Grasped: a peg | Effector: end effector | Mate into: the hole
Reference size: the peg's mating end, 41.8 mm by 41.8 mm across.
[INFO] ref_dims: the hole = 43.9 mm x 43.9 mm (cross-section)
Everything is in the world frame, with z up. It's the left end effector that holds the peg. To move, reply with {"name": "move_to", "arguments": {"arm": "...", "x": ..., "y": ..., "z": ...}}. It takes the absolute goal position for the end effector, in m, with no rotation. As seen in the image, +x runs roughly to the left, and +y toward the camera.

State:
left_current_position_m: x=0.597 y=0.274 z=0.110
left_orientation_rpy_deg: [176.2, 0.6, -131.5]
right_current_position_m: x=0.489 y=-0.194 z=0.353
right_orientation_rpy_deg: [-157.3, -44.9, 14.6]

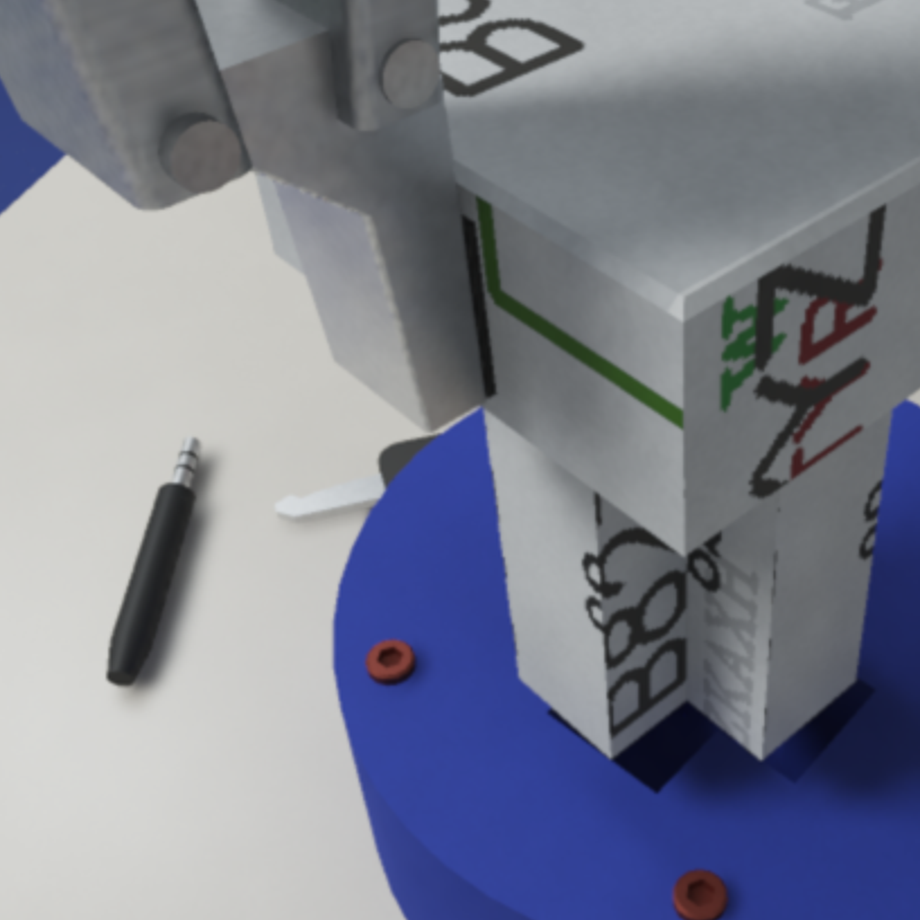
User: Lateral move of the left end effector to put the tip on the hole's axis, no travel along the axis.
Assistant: {"name": "move_to", "arguments": {"arm": "left", "x": 0.594, "y": 0.268, "z": 0.110}}
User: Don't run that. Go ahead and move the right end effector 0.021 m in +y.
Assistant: {"name": "move_to", "arguments": {"arm": "right", "x": 0.489, "y": -0.173, "z": 0.353}}
